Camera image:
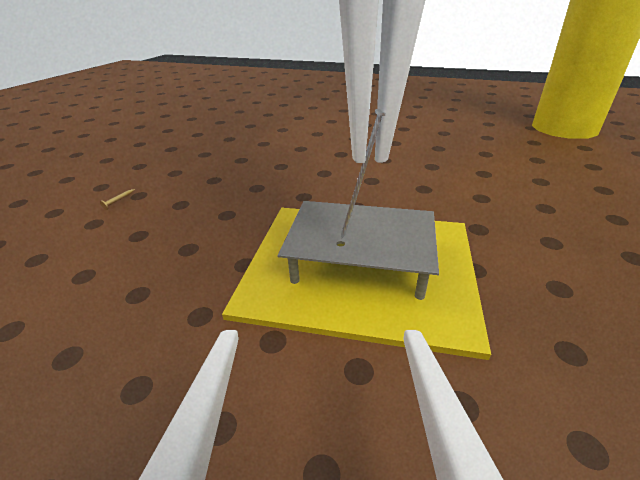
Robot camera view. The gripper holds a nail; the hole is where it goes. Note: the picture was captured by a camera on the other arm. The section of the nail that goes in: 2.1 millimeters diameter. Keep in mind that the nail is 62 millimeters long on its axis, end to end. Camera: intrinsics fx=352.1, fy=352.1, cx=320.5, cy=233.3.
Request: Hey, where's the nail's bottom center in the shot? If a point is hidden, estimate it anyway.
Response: (341, 239)
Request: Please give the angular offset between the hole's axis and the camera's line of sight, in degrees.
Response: 52 deg
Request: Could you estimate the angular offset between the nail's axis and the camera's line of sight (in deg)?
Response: 56 deg
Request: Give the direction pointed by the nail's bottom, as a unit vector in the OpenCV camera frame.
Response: [-0.21, 0.80, 0.56]
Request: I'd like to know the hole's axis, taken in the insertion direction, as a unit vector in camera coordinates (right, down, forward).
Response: [0.03, 0.81, 0.59]
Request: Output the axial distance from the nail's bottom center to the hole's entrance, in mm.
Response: 5 mm
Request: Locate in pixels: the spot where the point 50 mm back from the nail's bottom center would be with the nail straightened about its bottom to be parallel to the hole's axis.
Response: (341, 138)
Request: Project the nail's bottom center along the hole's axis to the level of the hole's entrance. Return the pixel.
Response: (341, 246)
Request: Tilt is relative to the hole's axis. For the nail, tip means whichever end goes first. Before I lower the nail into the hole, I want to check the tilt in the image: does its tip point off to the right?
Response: No
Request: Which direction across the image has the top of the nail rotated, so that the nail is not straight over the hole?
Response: Right
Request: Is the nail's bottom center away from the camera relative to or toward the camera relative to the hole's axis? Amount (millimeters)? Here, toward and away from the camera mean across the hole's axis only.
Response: Toward, 2 mm
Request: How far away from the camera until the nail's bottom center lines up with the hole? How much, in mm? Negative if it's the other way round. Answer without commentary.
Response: 2
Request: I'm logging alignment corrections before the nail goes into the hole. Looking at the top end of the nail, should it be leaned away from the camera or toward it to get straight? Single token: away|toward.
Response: toward
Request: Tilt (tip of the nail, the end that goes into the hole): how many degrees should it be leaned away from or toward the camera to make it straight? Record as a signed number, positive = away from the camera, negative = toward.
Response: 2°
